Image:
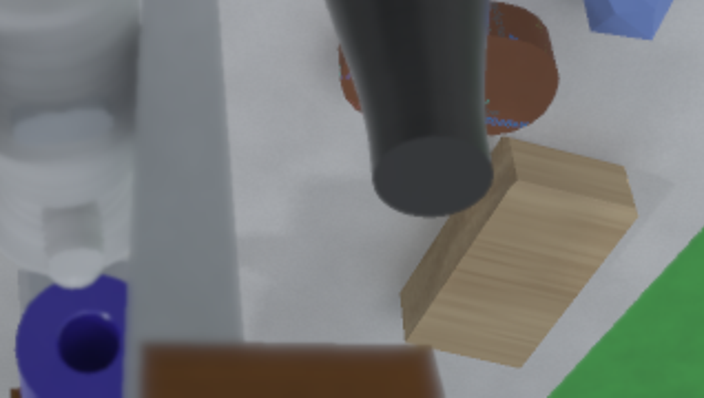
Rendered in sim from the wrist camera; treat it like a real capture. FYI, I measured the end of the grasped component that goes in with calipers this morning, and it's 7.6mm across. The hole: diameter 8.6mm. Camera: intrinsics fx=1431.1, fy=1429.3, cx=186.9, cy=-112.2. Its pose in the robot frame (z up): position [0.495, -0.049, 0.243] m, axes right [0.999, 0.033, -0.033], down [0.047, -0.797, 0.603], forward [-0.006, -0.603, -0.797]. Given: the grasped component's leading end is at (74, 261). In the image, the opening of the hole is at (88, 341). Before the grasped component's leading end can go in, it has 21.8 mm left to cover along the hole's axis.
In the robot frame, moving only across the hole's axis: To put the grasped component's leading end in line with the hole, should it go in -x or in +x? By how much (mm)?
1.4 mm +x

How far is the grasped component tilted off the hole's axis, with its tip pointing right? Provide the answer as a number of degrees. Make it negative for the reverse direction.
1

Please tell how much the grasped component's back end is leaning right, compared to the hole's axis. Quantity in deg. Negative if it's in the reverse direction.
-1

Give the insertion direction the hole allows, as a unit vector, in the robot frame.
[0.00, -0.98, -0.20]

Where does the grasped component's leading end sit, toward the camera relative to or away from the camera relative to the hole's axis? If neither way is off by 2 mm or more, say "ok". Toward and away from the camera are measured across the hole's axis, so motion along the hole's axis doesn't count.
ok

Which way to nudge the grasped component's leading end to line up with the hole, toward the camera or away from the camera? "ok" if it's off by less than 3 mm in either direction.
ok

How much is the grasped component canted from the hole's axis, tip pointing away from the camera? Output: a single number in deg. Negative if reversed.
-1

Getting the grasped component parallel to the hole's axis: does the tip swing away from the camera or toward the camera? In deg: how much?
1° away
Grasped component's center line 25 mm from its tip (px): (64, 158)
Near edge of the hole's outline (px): (91, 371)
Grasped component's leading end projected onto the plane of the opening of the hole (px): (79, 333)
